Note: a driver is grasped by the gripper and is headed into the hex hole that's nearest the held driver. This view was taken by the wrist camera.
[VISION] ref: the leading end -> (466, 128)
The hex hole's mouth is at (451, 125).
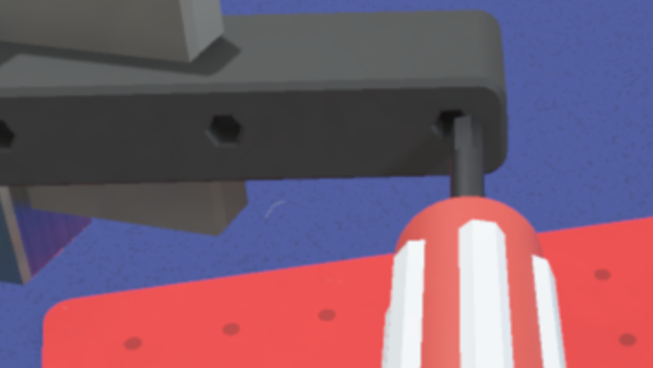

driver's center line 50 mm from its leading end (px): (470, 331)
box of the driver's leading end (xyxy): [451, 114, 481, 142]
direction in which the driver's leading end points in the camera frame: [-0.03, -0.57, 0.82]
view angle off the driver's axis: 24 deg
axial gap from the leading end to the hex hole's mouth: 1.3 mm
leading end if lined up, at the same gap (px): (451, 129)
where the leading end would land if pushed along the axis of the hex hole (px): (465, 124)

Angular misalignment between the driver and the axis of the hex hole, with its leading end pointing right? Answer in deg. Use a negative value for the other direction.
0

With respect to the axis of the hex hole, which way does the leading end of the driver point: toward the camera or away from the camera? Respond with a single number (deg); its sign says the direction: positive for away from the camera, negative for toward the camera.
2

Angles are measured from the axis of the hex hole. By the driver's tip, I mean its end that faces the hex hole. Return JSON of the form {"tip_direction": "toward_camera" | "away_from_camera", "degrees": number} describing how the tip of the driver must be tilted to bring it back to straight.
{"tip_direction": "toward_camera", "degrees": 2}

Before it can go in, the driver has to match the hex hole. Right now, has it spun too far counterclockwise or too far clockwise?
counterclockwise

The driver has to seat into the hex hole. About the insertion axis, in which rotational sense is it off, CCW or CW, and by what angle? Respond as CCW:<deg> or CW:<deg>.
CCW:12

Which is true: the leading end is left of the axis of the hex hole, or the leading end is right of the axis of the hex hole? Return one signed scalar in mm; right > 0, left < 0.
2.0

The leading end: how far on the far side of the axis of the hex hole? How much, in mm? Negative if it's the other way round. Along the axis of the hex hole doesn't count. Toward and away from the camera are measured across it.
-0.2
